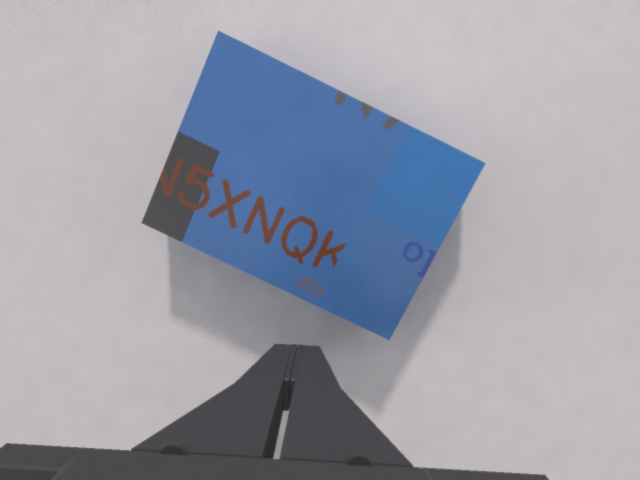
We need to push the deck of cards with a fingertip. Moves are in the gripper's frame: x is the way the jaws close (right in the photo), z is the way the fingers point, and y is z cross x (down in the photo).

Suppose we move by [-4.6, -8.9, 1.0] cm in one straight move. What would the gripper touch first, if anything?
The deck of cards

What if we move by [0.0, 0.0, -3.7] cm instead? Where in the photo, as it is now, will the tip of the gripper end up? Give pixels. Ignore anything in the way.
[282, 427]

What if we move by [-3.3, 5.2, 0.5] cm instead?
[213, 468]

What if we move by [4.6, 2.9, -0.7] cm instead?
[425, 452]

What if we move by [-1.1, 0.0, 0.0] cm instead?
[265, 355]
